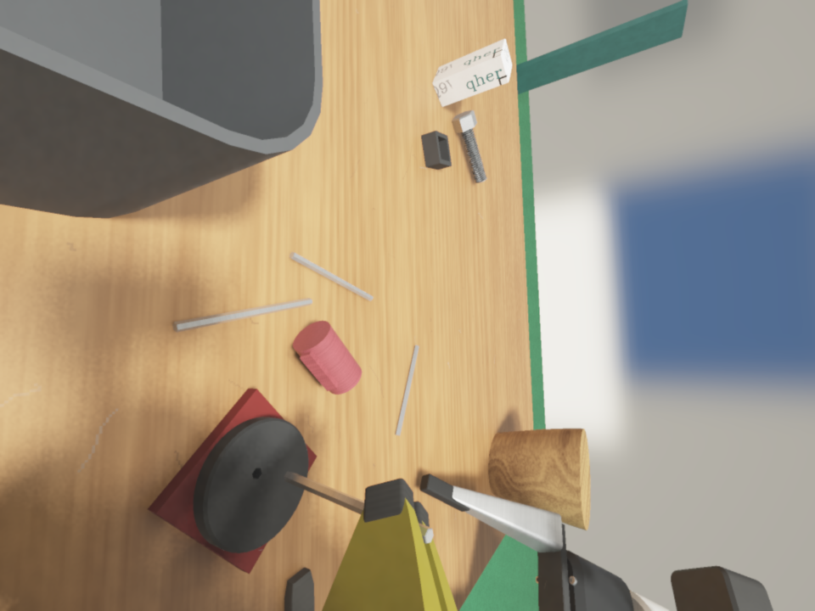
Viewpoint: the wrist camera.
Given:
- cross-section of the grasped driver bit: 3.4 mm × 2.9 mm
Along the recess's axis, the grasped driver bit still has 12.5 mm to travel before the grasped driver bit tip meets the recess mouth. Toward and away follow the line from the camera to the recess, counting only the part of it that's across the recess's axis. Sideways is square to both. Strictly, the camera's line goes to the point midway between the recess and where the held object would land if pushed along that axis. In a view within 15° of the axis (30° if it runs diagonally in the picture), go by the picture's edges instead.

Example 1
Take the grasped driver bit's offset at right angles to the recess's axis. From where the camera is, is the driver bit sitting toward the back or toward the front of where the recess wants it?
back

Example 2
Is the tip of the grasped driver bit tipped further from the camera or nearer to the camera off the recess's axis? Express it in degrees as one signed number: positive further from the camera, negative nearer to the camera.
+9

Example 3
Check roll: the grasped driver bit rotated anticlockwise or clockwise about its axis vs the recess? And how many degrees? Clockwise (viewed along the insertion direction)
Hard to tell from this view: somewhere between 7° clockwise and 23° anticlockwise. A closer look or another angle would help.

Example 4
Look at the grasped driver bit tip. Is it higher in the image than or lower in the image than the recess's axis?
higher

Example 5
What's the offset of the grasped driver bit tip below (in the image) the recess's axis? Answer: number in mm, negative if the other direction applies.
-1.5

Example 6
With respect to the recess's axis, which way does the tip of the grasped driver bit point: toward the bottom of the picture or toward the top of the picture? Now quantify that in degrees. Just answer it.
up, 5°
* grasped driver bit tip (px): (287, 476)
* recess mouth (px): (257, 473)
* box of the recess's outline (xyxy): [252, 468, 261, 479]
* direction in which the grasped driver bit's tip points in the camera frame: [-0.76, 0.07, 0.65]
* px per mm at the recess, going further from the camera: 2.3
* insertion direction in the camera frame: [-0.86, 0.06, 0.51]
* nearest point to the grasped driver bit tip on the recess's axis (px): (282, 480)
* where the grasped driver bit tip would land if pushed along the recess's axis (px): (262, 470)
